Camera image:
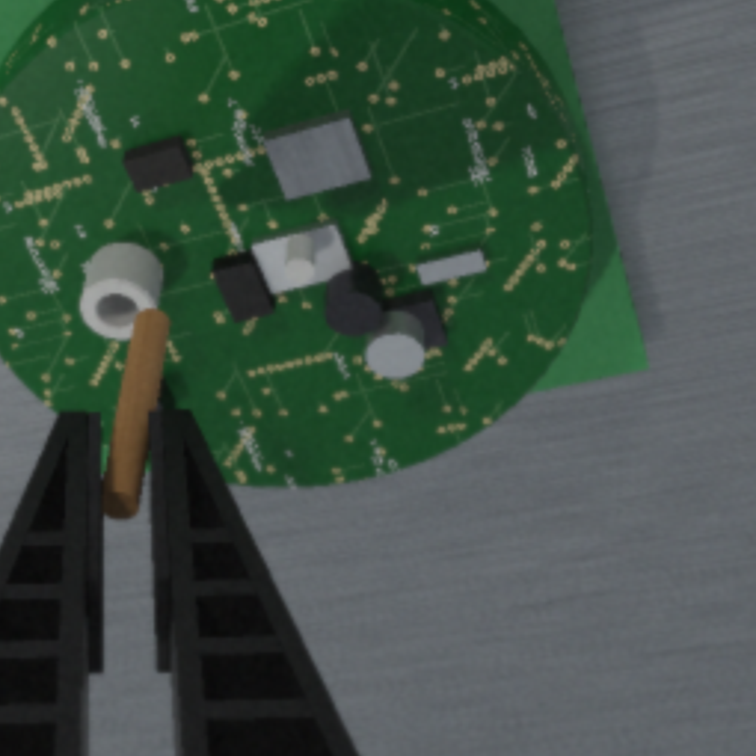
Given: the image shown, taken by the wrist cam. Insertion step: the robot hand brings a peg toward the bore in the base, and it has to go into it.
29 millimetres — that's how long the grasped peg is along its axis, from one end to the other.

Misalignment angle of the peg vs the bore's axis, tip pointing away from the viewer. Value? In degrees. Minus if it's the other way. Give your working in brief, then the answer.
Tip at (152, 322)
20 mm back along its center line: (130, 444)
If it were straight, that would be at (130, 444)
The difference has a component of 0.0 px toward the viewer
At about 6.93 px/mm, that's 0.0 / 6.93 = 0.0 mm
Its tail end leans asin(0.0 / 20) = 0° that way
Final answer: 0

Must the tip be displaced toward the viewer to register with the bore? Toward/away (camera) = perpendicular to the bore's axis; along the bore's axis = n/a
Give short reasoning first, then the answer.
Tip at (152, 322), bore at (117, 311)
Gap along the axis ≈ 10.4 mm
Pushed straight in, it lands at (162, 266)
Its miss has a component of 52.6 px toward the viewer
Scale that way ≈ 6.51 px/mm
Offset = 52.6 / 6.51 = 8.1 mm
Final answer: no
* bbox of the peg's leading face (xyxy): [134, 308, 170, 336]
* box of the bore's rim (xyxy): [96, 294, 138, 328]
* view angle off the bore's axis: 40°
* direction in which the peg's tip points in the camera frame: [0.12, -0.64, 0.76]
